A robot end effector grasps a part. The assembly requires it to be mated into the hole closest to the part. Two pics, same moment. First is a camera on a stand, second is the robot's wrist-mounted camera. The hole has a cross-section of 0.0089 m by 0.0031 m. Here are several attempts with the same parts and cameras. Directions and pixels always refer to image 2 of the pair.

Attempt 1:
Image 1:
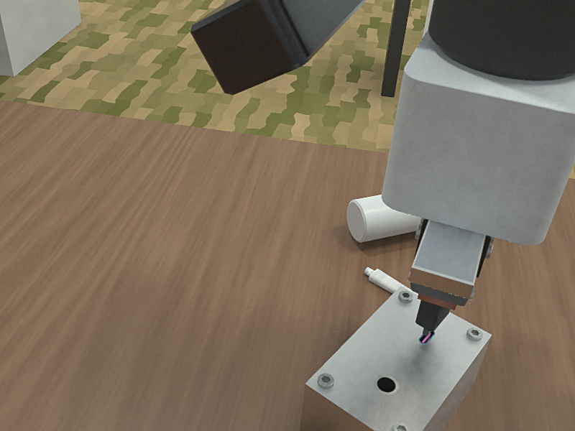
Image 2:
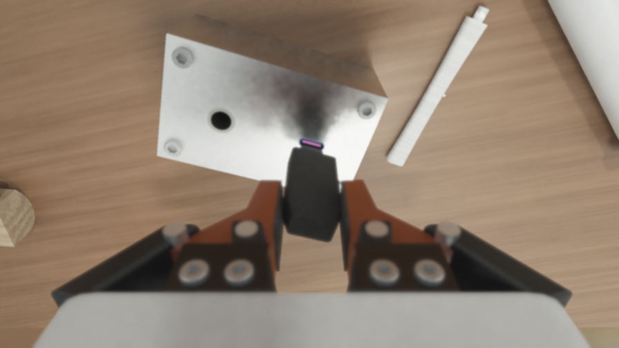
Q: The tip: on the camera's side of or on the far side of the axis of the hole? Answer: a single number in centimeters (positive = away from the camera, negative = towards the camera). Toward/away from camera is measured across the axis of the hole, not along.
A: 0.00

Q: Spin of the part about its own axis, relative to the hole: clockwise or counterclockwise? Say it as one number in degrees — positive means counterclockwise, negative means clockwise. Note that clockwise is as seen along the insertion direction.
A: 0

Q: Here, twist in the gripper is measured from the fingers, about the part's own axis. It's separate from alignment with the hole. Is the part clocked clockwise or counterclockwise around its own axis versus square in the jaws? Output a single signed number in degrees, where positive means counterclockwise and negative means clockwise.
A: -17
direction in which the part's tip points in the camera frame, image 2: [0.00, -0.55, 0.84]

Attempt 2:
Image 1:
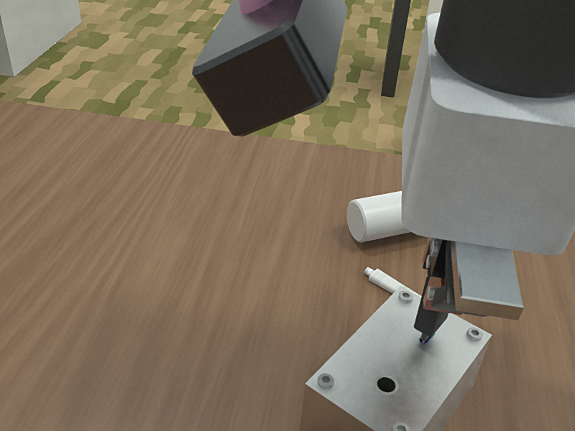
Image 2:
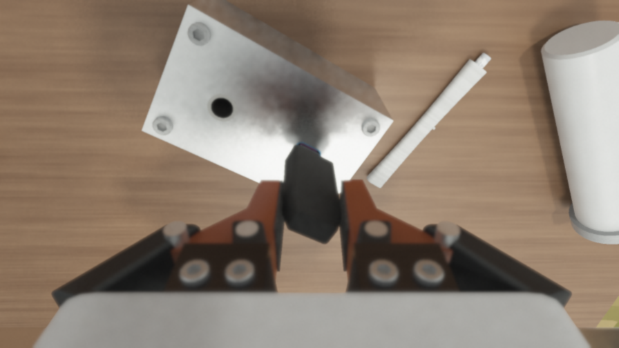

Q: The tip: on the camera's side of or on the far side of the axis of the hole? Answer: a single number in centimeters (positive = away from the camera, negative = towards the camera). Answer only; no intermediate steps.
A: -0.02

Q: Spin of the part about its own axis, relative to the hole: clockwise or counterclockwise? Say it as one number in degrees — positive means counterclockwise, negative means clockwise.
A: 0

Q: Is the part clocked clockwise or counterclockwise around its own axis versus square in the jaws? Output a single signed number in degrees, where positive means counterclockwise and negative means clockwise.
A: -30
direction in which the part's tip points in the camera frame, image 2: [-0.03, -0.53, 0.85]
